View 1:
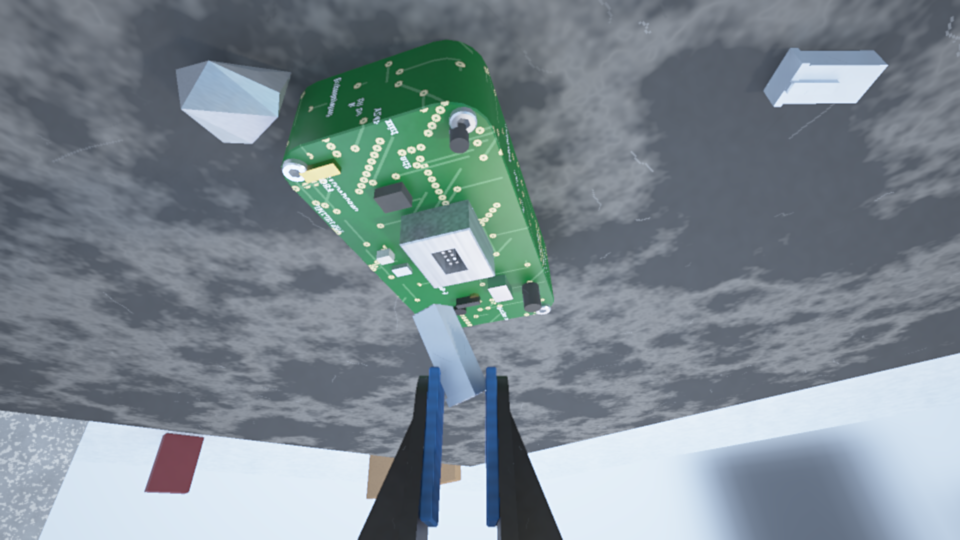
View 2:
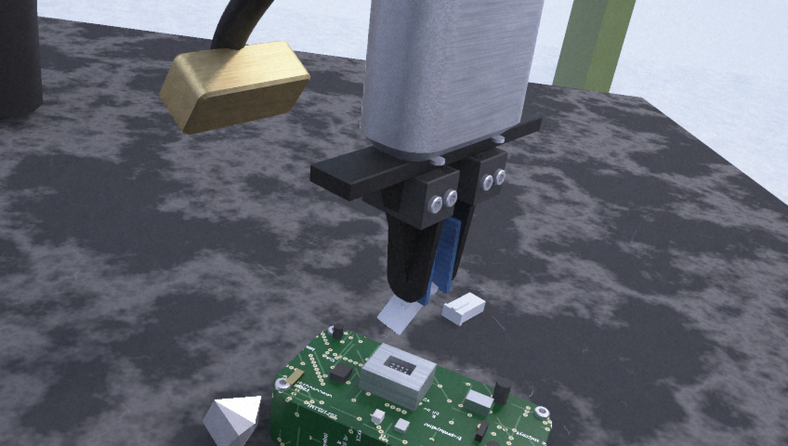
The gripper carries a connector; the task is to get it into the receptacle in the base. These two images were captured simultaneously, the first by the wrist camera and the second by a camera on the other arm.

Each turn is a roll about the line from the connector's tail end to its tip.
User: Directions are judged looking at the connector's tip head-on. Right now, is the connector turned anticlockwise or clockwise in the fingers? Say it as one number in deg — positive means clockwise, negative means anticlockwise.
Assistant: 20
